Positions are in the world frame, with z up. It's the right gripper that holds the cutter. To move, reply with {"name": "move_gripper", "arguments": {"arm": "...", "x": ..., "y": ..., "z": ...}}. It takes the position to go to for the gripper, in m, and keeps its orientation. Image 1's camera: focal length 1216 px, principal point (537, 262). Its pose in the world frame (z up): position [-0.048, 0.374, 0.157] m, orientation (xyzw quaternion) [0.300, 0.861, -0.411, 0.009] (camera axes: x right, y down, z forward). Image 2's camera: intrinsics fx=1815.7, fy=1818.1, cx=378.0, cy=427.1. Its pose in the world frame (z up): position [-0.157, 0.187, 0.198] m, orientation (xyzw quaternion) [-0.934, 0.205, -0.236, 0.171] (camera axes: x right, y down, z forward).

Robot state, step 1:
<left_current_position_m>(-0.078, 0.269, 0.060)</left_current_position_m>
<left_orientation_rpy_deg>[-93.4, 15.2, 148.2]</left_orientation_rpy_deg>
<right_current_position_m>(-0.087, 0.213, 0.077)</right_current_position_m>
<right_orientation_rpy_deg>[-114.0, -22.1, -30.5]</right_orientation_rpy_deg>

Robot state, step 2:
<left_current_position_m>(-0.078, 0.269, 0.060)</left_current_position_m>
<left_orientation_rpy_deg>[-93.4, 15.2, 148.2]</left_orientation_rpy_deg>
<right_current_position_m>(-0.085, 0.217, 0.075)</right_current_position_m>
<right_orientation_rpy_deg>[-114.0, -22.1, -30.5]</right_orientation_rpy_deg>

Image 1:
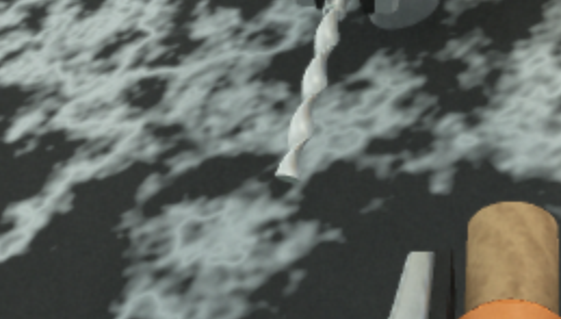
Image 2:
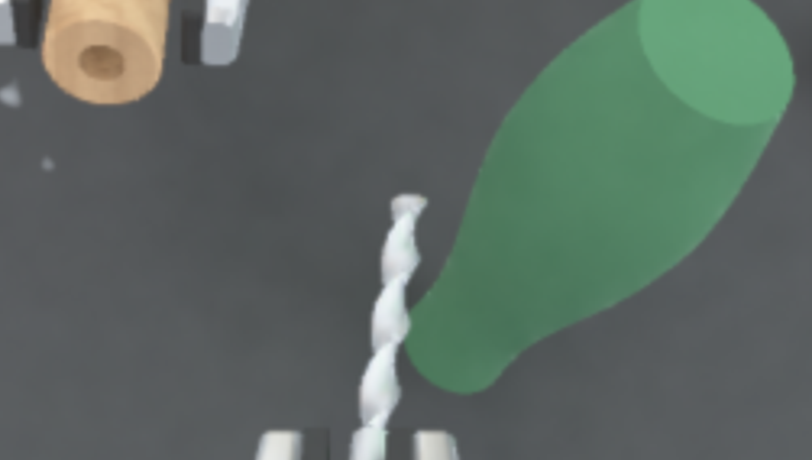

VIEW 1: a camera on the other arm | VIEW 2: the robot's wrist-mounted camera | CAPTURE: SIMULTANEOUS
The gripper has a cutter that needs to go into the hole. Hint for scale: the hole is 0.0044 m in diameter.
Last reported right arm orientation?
[-114.0, -22.1, -30.5]
